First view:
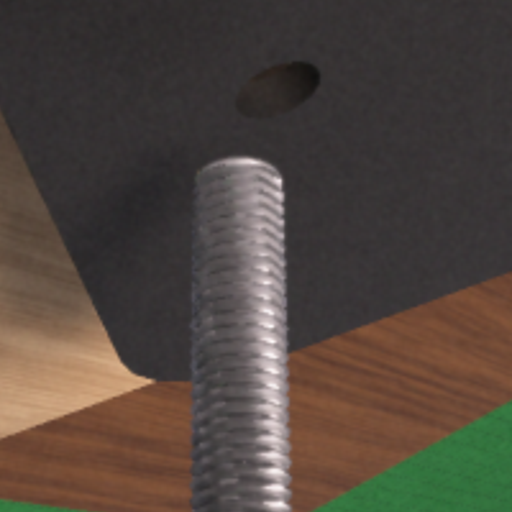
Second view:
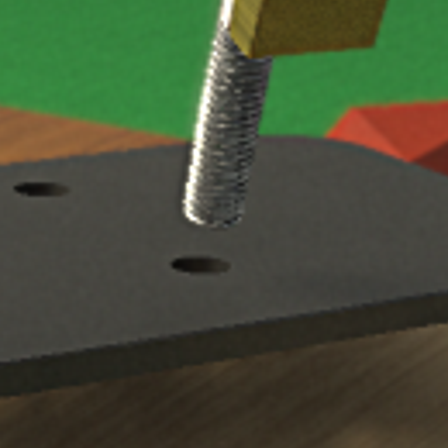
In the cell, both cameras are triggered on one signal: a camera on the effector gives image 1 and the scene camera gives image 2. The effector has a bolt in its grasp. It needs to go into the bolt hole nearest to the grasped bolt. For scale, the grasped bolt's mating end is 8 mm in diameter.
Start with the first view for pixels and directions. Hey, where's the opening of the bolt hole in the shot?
[278, 90]
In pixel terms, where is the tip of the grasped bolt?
[237, 179]
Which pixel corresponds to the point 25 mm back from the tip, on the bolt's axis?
[240, 449]
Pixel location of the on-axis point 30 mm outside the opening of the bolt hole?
[402, 373]
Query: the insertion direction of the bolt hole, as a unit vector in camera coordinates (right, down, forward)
[-0.32, -0.80, 0.50]
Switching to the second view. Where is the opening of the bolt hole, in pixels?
[200, 265]
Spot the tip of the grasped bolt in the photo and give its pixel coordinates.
[212, 213]
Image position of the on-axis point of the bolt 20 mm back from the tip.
[238, 78]
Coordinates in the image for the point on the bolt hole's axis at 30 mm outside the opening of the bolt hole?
[211, 40]
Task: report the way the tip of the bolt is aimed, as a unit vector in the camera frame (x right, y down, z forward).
[-0.17, 0.69, 0.70]
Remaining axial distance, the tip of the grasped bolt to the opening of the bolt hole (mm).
9 mm
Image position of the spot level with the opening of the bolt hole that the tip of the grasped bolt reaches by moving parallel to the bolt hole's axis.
[209, 281]
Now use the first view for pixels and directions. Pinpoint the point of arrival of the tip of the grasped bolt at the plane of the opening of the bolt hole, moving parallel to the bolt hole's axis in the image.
[204, 96]
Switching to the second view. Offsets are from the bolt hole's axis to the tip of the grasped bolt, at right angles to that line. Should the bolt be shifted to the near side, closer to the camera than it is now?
No
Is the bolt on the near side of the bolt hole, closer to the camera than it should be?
Yes
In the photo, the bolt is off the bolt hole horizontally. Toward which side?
The right side
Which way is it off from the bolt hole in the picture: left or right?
Right
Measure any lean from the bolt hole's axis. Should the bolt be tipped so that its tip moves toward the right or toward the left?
Its tip should move toward the right.
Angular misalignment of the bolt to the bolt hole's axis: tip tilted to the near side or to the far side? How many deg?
Far side, 17°
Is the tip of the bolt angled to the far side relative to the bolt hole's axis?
Yes
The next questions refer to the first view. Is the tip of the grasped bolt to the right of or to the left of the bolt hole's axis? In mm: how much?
Left, 6 mm
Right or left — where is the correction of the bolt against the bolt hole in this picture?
Right
